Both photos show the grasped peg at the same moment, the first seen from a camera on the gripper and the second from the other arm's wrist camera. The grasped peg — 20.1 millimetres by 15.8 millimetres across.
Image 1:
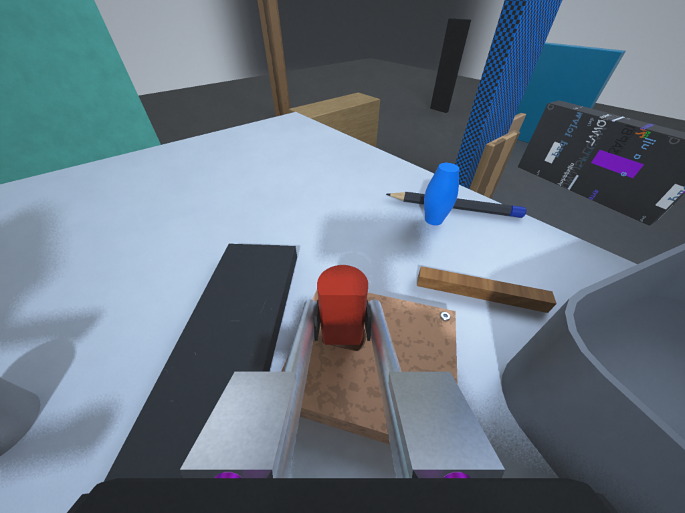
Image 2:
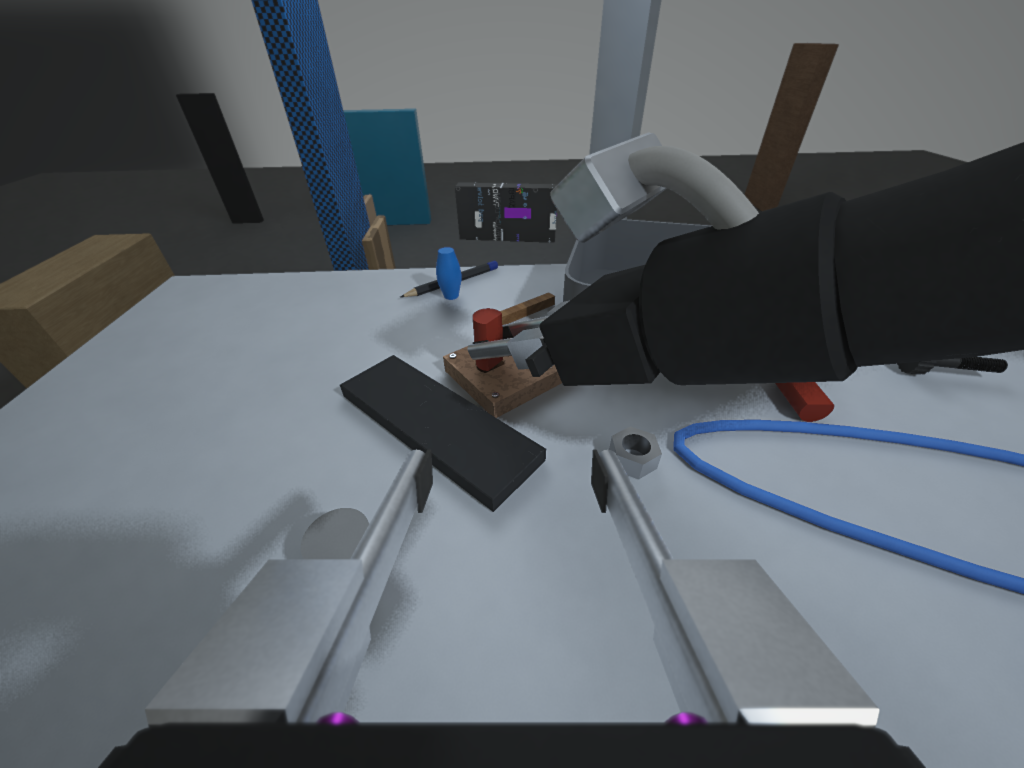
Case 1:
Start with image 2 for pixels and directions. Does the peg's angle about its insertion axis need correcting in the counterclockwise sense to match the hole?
No.
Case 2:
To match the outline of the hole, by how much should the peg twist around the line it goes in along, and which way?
Clockwise, 15°.
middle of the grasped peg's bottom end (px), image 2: [489, 362]
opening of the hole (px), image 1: [343, 335]
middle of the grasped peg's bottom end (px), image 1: [342, 333]
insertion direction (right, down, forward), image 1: [0.00, 0.72, 0.70]
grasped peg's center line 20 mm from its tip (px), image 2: [488, 339]
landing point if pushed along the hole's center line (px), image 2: [489, 364]
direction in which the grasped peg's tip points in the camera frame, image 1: [0.00, 0.71, 0.71]
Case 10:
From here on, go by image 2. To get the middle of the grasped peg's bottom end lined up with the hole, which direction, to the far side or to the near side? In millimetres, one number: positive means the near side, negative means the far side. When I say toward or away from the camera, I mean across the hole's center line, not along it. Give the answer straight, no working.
-0.8
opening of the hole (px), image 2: [490, 363]
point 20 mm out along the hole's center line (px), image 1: [344, 312]
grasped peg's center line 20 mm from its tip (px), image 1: [342, 310]
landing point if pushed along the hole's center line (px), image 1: [342, 335]
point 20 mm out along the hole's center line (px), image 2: [488, 341]
